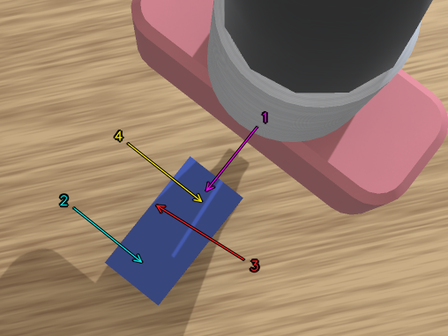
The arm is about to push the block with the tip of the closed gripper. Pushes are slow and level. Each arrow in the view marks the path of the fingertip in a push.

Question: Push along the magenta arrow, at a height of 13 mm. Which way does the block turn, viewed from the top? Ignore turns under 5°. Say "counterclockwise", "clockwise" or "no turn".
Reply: no turn
